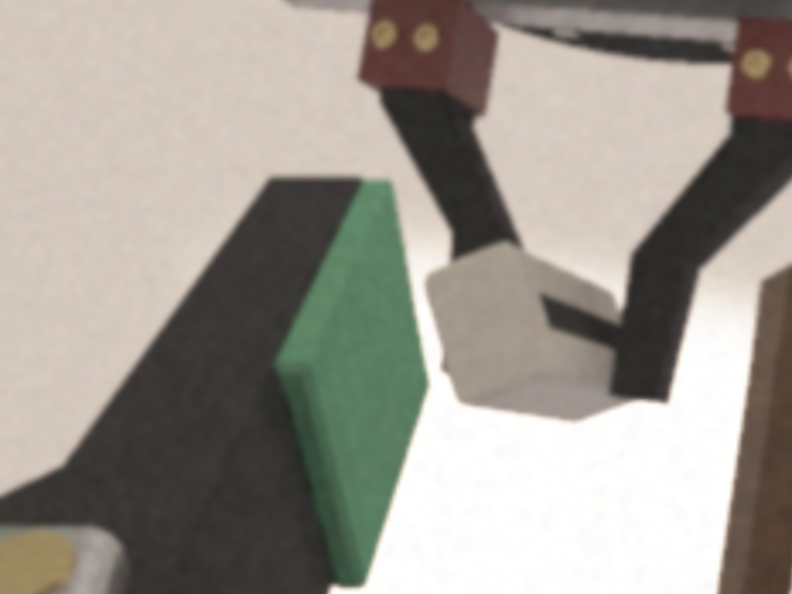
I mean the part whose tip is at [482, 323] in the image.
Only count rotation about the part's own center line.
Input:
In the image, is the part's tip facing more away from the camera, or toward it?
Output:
toward
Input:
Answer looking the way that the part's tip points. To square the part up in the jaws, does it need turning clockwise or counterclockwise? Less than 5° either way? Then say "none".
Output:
counterclockwise
